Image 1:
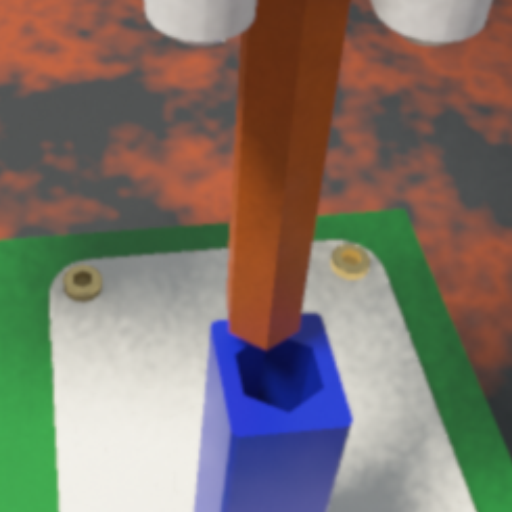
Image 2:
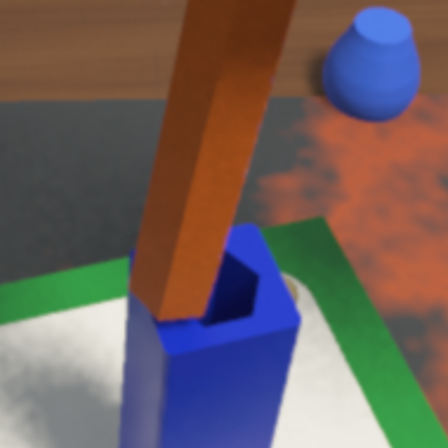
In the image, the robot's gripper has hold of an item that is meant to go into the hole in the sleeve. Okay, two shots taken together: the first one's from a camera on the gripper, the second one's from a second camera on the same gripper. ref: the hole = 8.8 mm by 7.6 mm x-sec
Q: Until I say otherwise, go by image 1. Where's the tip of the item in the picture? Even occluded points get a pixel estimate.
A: (262, 314)

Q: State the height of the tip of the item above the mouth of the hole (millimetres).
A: 3

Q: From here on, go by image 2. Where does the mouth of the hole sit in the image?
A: (213, 285)

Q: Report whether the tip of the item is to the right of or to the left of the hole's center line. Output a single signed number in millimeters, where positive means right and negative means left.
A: -4

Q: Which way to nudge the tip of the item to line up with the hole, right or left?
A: right

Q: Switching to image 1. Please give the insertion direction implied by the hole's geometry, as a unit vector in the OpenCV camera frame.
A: [0.00, 0.76, 0.64]

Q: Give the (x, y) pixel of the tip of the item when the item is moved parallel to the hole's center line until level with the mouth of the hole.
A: (259, 332)

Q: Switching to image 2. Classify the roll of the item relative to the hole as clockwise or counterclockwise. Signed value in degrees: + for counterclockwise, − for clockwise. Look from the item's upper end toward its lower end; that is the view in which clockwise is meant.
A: -6

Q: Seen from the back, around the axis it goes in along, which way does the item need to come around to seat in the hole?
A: Counterclockwise

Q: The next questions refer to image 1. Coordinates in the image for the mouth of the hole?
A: (278, 370)

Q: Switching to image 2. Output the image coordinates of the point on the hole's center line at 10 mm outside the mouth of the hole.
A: (223, 211)

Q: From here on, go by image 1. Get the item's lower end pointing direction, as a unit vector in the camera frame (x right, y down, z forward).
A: [0.04, 0.71, 0.70]

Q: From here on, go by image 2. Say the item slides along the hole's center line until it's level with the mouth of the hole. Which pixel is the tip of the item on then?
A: (169, 305)

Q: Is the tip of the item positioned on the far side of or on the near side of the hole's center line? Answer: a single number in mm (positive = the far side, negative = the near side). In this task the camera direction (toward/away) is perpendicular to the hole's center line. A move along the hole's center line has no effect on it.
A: -3

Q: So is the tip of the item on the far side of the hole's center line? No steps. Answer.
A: no

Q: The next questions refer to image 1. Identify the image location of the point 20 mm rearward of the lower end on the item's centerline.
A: (275, 180)

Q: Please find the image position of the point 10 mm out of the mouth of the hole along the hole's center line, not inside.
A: (290, 305)

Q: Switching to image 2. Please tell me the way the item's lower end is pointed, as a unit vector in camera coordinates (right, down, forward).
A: [-0.08, 0.74, 0.66]

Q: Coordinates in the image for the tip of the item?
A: (171, 284)
